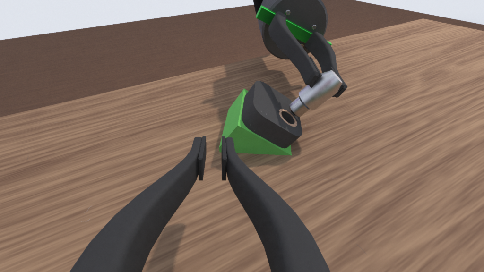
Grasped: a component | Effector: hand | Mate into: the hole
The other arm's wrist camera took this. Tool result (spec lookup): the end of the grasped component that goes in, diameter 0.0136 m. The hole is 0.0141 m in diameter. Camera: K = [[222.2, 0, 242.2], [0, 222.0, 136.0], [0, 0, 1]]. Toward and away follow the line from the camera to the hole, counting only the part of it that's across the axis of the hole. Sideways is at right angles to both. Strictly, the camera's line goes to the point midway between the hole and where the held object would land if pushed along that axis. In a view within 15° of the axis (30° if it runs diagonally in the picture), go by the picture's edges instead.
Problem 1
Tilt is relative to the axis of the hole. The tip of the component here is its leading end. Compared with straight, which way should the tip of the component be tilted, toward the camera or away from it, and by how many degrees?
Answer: Away from the camera, 4°
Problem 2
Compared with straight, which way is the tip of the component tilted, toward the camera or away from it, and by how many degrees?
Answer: Toward the camera, 4°
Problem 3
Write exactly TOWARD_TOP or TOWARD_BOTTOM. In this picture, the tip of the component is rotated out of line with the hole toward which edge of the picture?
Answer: TOWARD_TOP
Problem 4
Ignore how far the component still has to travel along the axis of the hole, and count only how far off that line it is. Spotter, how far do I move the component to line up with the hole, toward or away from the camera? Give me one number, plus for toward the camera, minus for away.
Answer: +7.2 mm
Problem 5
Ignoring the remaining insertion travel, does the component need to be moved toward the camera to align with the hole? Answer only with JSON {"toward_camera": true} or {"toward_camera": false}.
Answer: {"toward_camera": true}
